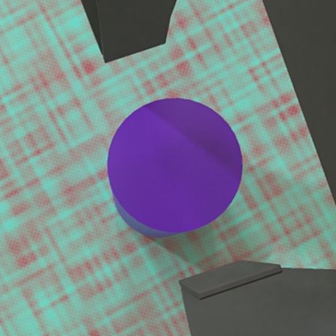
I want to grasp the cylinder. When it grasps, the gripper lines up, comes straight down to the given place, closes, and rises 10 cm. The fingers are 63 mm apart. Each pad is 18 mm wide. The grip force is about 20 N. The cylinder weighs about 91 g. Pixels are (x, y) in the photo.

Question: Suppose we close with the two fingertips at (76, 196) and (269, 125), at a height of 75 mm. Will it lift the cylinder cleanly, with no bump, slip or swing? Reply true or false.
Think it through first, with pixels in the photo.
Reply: Way in: clear.
Between the pads: nothing. They close 4 mm short of it.
Answer: false
